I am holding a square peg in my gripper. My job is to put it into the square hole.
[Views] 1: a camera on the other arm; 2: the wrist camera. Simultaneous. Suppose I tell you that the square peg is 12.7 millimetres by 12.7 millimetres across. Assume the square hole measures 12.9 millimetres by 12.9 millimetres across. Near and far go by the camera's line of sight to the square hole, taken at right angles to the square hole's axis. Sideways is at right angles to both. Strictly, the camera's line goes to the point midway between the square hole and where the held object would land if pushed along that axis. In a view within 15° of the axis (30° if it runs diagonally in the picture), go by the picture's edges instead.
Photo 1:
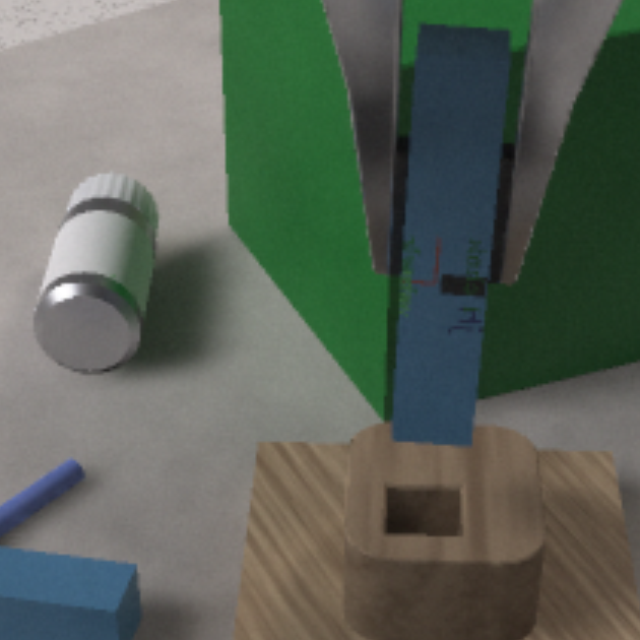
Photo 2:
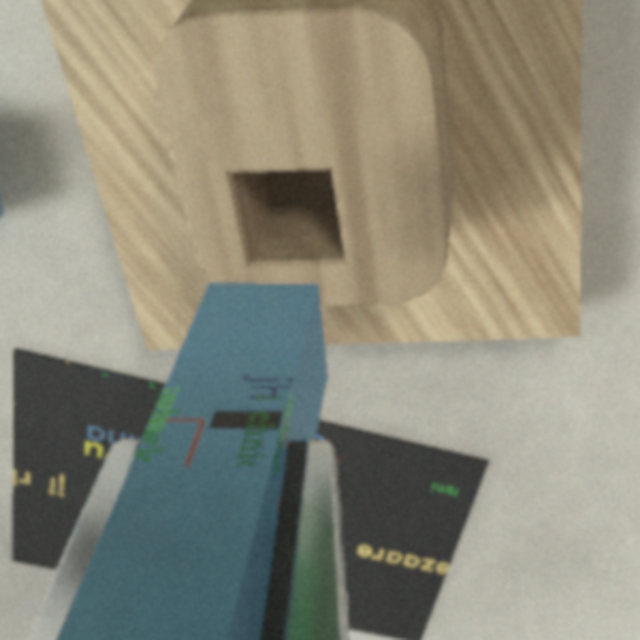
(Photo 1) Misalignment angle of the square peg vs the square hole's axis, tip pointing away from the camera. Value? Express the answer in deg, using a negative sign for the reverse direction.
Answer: -3
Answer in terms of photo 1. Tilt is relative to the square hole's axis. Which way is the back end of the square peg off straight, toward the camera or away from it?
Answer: Away from the camera, by 3°.
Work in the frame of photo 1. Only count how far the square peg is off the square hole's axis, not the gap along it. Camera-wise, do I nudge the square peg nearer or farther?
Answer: farther
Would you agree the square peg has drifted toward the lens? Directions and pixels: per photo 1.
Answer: Yes
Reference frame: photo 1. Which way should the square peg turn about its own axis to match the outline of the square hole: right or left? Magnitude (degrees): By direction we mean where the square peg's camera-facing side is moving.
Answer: Right, 3°
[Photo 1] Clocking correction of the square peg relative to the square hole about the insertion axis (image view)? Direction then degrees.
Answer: CCW 3 deg
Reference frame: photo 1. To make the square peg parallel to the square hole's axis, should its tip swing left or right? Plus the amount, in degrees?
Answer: Right, 1°
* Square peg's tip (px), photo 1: [432, 422]
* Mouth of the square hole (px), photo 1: [424, 509]
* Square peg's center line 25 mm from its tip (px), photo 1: [444, 281]
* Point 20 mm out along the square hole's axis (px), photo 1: [429, 412]
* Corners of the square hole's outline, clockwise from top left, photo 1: [386, 485], [461, 487], [463, 534], [386, 532]
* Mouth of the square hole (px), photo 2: [289, 218]
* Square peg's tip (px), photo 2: [270, 331]
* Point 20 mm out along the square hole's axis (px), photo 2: [262, 299]
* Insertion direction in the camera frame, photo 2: [0.01, -0.65, 0.76]
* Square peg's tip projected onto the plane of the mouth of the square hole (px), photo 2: [296, 245]
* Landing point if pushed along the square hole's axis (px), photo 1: [426, 524]
